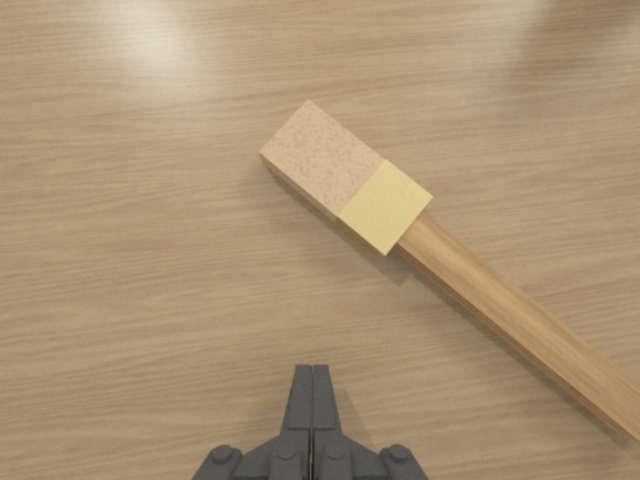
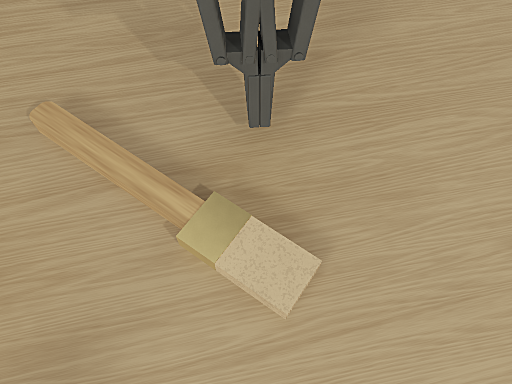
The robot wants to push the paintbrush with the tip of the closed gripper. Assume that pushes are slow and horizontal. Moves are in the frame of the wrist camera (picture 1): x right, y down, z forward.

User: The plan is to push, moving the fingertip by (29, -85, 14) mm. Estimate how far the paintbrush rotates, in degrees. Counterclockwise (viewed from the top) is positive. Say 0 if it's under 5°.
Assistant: -18
